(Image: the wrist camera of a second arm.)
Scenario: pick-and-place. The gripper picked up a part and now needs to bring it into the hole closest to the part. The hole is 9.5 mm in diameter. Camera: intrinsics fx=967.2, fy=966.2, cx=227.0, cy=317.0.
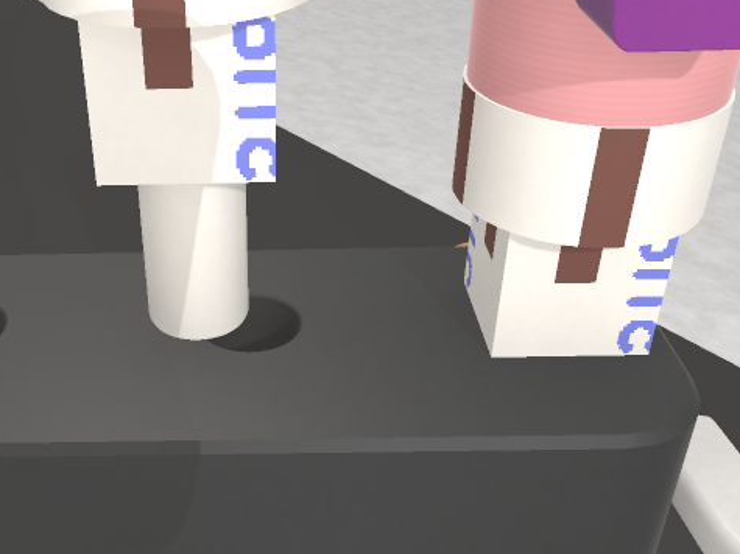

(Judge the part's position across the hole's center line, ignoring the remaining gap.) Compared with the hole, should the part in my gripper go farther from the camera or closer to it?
It should go farther from the camera.
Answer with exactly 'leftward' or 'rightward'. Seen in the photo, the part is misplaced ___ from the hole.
leftward
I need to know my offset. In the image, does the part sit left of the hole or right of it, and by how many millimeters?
Left of it, 4.7 mm
